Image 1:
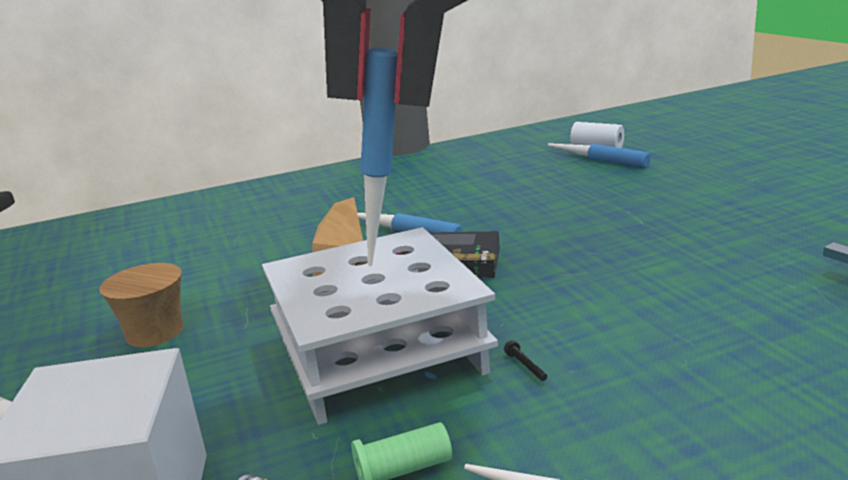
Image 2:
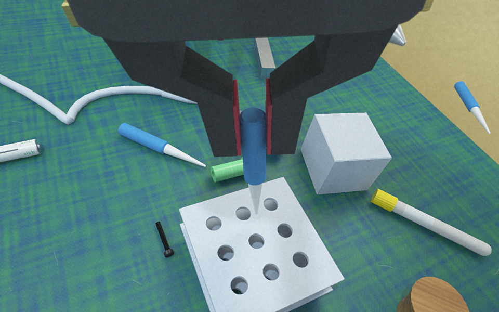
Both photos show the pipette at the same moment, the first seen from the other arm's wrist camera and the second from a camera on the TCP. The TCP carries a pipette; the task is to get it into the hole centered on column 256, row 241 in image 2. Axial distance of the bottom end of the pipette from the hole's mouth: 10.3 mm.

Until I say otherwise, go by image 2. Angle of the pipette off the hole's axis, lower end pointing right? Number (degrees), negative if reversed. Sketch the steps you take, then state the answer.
Lower end at [256, 213]
50 mm back along its center line: [254, 152]
If it were straight, that would be at [275, 152]
The difference has a component of 20.2 px left
At about 2.49 px/mm, that's 20.2 / 2.49 = 8.1 mm
Its top leans asin(8.1 / 50) = 9° that way, so its lower end points right
Final answer: 9
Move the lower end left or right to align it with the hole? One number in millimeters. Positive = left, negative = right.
-4.7
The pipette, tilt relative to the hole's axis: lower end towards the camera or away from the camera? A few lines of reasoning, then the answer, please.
Lower end at [256, 213]
50 mm back along its center line: [254, 152]
If it were straight, that would be at [275, 152]
The difference has a component of 5.2 px towards the camera
At about 1.88 px/mm, that's 5.2 / 1.88 = 2.8 mm
Its top leans asin(2.8 / 50) = 3° that way, so its lower end points away from the camera
Final answer: Away
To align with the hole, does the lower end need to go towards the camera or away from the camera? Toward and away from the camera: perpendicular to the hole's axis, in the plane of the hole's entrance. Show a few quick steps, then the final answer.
Image 2: lower end at [256, 213], hole at [256, 241]
Image 1: lower end at [370, 265], hole at [373, 278]
Let g be the gap along the axis, d the offset away from image 2's camera, and s the offset to the right in image 2
s ≈ -4.7 mm
In image 2 it looks 13.1 mm out along the axis: 0.44 g + 0.9 d + 0.03 s = 13.1
In image 1 it looks 4.6 mm out along the axis: 0.9 g - 0.38 d + 0.2 s = 4.6
Solving: g = 10.3 mm, d = 9.7 mm
Final answer: Towards
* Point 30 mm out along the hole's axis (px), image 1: [362, 198]
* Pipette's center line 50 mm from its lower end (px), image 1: [378, 118]
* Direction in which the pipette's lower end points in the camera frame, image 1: [-0.08, 0.91, 0.40]
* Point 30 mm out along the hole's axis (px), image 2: [266, 213]
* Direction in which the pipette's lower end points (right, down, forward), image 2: [0.04, 0.63, 0.78]
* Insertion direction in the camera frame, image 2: [-0.14, 0.62, 0.77]
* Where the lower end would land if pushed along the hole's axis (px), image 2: [253, 222]
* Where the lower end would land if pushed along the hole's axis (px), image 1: [373, 292]
